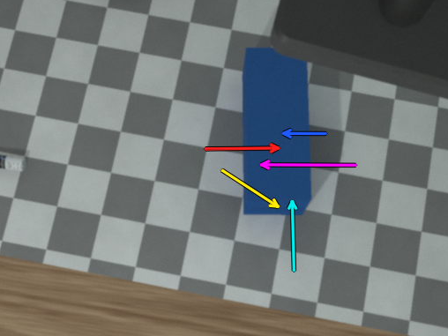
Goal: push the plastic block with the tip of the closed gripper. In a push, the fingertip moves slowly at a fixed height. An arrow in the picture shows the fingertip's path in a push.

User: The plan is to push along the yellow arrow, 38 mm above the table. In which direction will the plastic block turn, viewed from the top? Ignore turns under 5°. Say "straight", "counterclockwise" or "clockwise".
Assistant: counterclockwise
